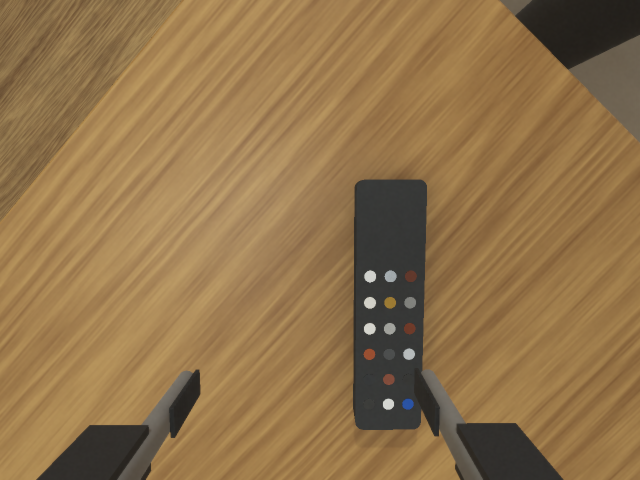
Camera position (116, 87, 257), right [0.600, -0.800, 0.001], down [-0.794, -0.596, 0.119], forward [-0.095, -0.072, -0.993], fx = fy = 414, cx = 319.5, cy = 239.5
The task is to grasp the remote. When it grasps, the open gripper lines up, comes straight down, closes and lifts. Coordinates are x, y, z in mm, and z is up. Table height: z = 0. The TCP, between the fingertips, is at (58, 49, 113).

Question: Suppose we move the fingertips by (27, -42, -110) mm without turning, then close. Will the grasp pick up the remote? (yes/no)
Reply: yes
